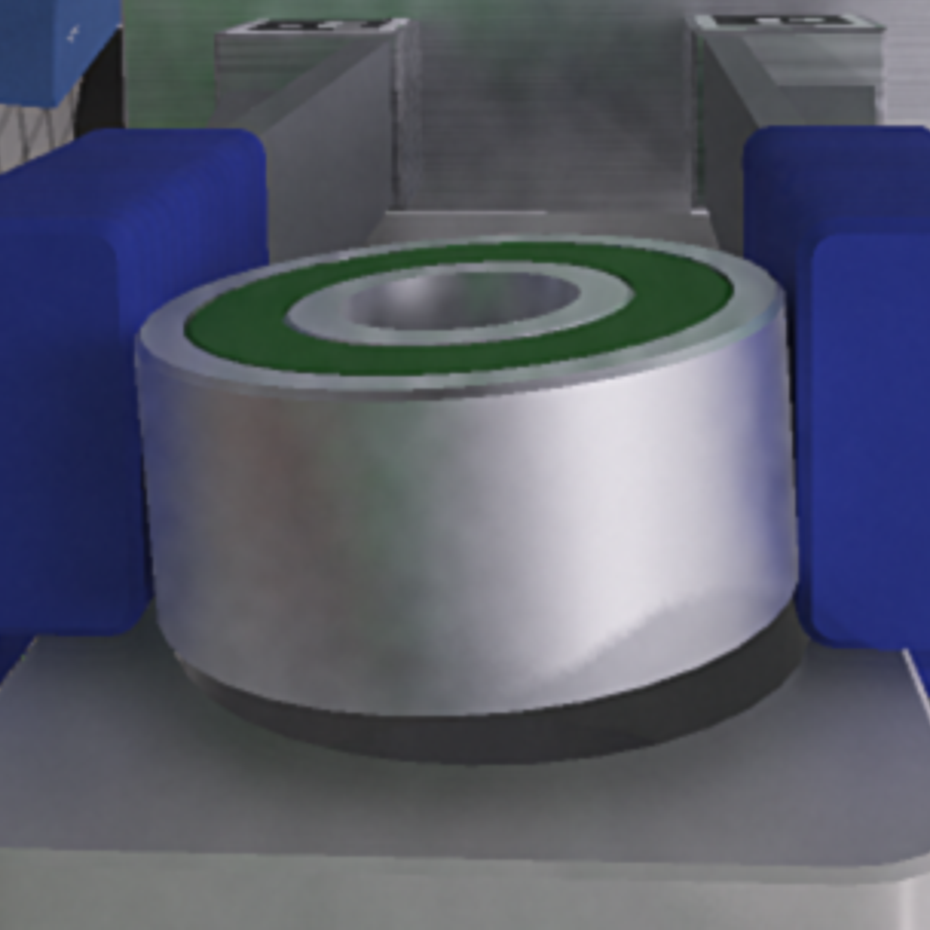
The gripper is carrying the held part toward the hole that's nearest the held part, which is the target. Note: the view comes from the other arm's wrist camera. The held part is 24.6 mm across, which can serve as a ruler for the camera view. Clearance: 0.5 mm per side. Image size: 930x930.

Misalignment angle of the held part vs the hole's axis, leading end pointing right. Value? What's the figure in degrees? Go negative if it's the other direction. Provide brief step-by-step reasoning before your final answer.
Leading end at (477, 567)
10 mm back along its center line: (459, 314)
If it were straight, that would be at (473, 313)
The difference has a component of 14.2 px left
At about 26.14 px/mm, that's 14.2 / 26.14 = 0.5 mm
Its tail end leans asin(0.5 / 10) = 3° that way, so its leading end points right
Answer: 3
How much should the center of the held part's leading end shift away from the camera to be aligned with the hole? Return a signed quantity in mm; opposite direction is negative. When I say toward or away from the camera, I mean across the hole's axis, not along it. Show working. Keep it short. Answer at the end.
Leading end at (477, 567), hole at (490, 612)
Gap along the axis ≈ 3.3 mm
Pushed straight in, it lands at (479, 650)
Its miss has a component of 36.9 px toward the camera
Scale that way ≈ 10.35 px/mm
Offset = 36.9 / 10.35 = 3.6 mm
Answer: 3.6
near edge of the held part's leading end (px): (478, 714)
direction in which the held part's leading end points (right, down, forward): [0.07, 0.99, 0.09]
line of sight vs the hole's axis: 67°
